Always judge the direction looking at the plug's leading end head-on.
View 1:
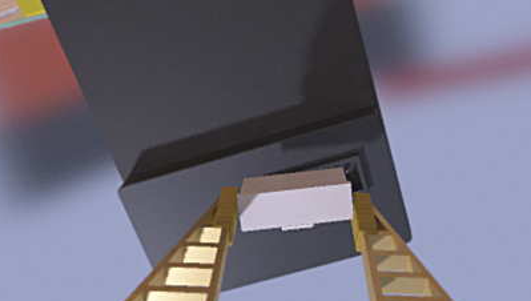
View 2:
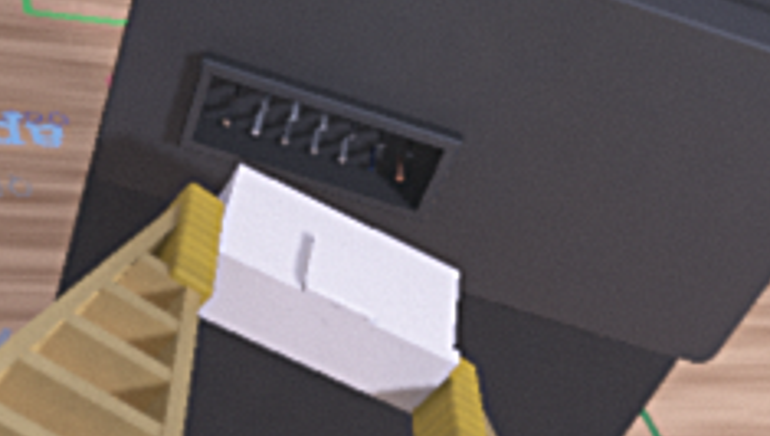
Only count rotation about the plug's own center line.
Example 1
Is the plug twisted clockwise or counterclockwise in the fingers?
clockwise

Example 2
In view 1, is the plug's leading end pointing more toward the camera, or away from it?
away

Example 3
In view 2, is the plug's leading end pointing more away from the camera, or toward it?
away

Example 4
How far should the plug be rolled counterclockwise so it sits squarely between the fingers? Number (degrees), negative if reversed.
10
